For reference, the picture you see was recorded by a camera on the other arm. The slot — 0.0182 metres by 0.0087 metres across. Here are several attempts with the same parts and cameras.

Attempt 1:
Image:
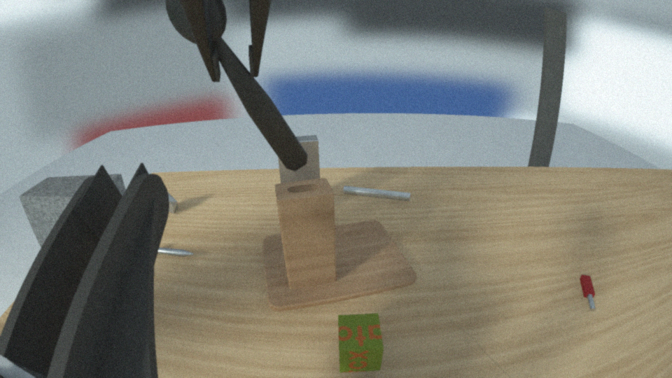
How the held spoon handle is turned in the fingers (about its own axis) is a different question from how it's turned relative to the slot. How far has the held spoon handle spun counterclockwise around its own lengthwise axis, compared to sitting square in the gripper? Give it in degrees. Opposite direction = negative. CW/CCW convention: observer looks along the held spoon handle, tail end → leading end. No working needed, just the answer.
+0.4
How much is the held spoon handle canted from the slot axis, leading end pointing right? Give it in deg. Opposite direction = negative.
+27.7
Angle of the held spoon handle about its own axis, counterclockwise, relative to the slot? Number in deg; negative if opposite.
0.0
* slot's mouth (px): (303, 188)
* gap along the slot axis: 11.5 mm

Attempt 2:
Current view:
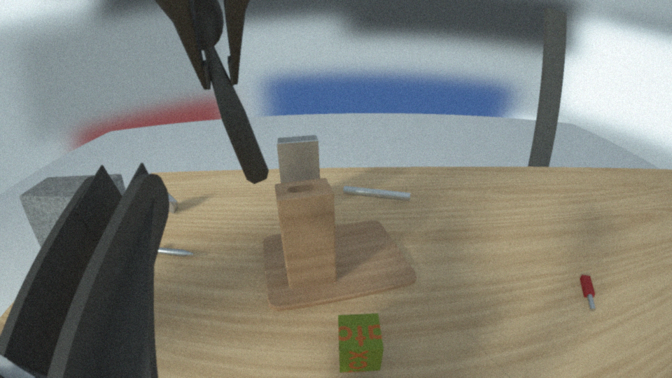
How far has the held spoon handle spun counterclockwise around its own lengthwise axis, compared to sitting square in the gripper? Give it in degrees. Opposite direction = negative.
-0.8
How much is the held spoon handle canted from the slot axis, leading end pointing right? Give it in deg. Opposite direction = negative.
+15.7
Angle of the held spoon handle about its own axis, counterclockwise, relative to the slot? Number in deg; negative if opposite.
+2.5
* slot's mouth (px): (303, 188)
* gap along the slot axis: 2.7 mm

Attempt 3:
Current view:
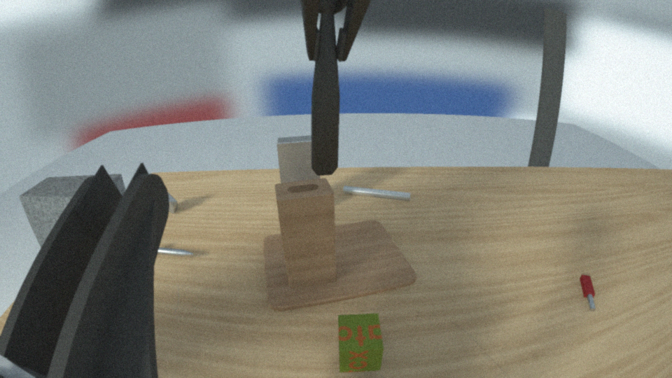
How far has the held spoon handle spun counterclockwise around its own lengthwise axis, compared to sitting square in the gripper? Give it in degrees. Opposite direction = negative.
-0.1
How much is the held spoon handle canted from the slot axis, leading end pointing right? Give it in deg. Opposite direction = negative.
-2.9
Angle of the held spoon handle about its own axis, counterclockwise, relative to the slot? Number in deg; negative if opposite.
-0.1
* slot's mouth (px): (303, 188)
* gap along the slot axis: 10.4 mm

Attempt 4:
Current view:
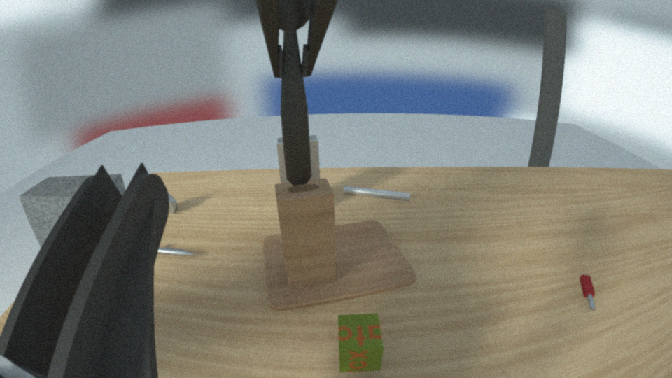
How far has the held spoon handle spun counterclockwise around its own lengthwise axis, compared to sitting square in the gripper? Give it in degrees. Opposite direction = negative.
-0.1
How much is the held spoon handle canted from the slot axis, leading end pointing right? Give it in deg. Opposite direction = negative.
+0.1
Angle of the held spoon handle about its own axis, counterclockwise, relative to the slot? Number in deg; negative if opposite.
0.0
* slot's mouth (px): (303, 188)
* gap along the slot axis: 3.1 mm

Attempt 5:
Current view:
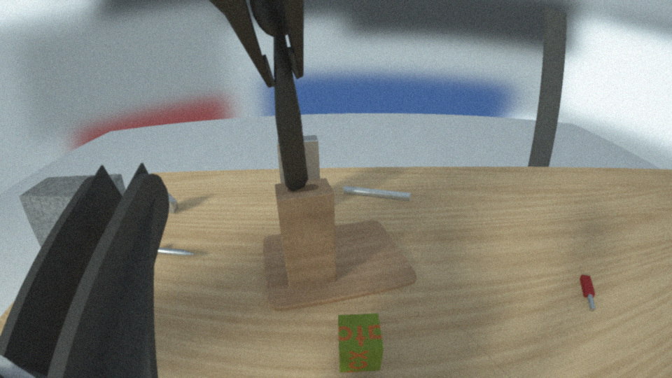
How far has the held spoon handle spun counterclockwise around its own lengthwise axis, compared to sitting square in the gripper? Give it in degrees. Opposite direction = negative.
+21.9
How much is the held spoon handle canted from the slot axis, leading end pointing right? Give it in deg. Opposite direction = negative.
+2.9
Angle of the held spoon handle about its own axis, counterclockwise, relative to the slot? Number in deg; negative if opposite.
+22.4
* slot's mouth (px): (303, 188)
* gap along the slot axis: 0.4 mm
